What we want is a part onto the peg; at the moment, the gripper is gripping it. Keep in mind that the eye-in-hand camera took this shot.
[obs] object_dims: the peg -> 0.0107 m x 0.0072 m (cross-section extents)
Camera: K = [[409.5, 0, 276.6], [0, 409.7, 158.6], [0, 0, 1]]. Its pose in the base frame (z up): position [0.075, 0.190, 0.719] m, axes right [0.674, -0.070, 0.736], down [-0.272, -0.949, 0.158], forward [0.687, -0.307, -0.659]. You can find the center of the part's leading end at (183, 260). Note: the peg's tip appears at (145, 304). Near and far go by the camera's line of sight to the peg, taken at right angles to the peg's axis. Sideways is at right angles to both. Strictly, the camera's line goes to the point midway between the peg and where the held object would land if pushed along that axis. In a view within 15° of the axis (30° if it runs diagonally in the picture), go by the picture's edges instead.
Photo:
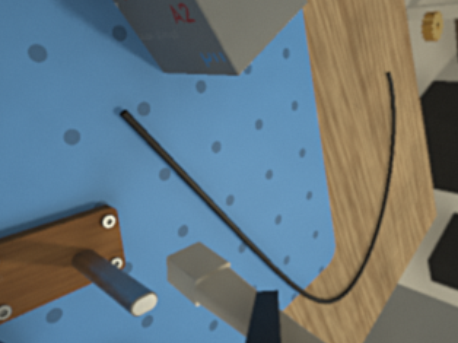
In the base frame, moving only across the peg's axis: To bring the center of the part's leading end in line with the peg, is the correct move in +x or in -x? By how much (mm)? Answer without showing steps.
-x, 15.8 mm
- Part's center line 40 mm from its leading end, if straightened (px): (260, 303)
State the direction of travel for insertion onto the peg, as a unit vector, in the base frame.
[0.00, 0.00, -1.00]
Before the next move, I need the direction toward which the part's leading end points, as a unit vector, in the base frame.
[0.00, 0.17, -0.99]
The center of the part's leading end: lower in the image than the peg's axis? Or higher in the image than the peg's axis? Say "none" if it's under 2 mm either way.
Higher
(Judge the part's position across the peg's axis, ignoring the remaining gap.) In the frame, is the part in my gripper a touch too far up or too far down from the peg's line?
up
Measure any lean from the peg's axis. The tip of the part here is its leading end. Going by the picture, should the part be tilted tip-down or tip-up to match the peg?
tip-down
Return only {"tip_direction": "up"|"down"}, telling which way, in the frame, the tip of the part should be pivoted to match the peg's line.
{"tip_direction": "down"}
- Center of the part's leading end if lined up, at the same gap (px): (150, 308)
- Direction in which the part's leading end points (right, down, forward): [-0.74, -0.32, 0.60]
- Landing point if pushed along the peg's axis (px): (177, 257)
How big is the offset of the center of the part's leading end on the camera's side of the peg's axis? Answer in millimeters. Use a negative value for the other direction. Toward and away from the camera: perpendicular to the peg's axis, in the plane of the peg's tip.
-0.2
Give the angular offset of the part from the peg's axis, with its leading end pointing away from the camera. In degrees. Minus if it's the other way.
-8.0
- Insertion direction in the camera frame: [-0.74, -0.16, 0.66]
